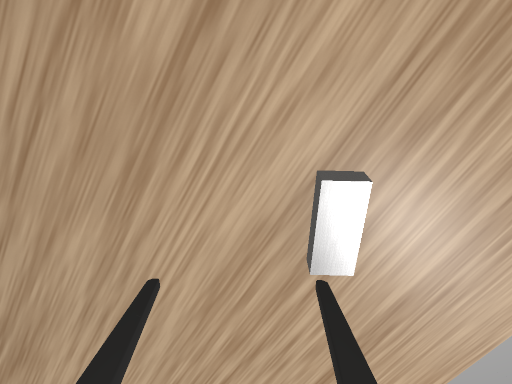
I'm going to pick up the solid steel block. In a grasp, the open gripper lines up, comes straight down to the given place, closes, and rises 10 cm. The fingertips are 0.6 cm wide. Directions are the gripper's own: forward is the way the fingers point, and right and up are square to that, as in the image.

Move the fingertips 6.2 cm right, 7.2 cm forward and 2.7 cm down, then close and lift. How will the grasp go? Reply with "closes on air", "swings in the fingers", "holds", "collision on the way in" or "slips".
holds

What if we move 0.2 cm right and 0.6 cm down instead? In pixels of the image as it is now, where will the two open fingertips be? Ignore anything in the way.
[165, 293] and [318, 294]

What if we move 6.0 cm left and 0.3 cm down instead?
[26, 286] and [179, 287]

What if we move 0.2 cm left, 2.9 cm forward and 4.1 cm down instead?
[179, 303] and [298, 304]
